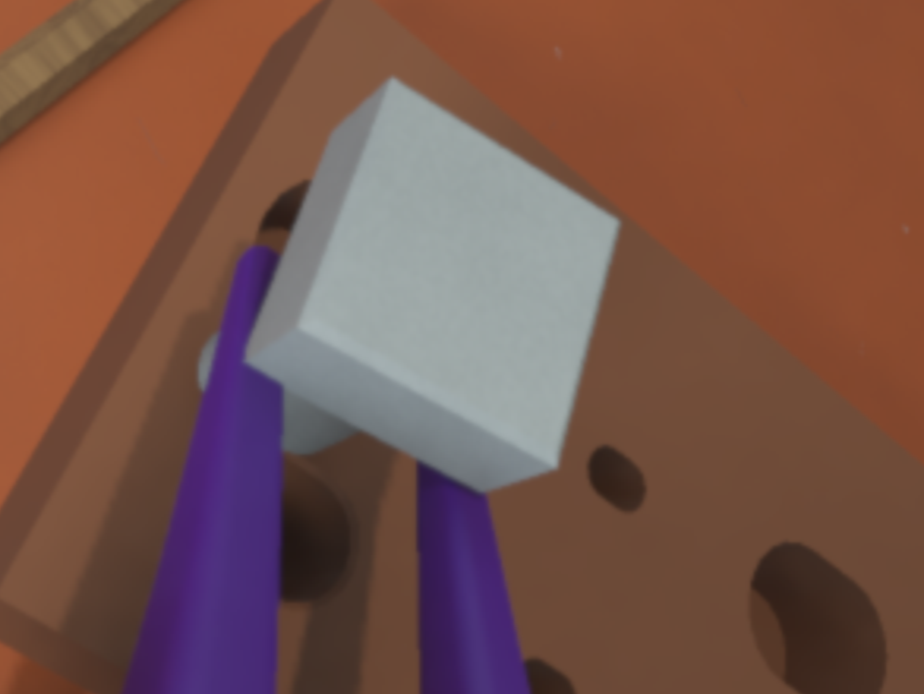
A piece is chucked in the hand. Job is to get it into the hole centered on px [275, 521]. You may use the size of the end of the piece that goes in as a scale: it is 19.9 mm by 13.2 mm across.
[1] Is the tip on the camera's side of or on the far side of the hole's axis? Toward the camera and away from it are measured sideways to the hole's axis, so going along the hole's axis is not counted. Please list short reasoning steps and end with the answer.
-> Tip at (273, 388), hole at (275, 521)
Gap along the axis ≈ 1.8 mm
Pushed straight in, it lands at (266, 391)
Its miss has a component of 33.4 px away from the camera
Scale that way ≈ 7.2 px/mm
Offset = 33.4 / 7.2 = 4.6 mm
Answer: far side
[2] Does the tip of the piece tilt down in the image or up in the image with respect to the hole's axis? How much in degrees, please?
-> 3° down
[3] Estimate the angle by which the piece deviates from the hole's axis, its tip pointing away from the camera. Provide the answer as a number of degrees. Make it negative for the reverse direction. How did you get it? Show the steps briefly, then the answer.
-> If it were straight, the piece would be seen about 31° from end-on
It's seen about 29° from end-on
Its rear end leans 31 - 29 = 2° towards the camera, so its tip points away from the camera
Answer: 2
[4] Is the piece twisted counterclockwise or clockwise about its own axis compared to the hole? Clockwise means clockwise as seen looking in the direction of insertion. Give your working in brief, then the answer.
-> Across its tip, its midline runs from (203, 351) to (341, 424)
Matched to the hole, that would run from (206, 345) to (339, 430)
So it's rolled about 5° counterclockwise
Answer: counterclockwise
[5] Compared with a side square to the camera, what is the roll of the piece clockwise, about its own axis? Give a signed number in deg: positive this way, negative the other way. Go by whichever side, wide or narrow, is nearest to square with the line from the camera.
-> -35
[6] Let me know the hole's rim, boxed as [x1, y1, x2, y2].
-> [192, 441, 354, 602]
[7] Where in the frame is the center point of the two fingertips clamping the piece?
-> (353, 316)
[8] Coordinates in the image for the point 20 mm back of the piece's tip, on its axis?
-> (350, 343)
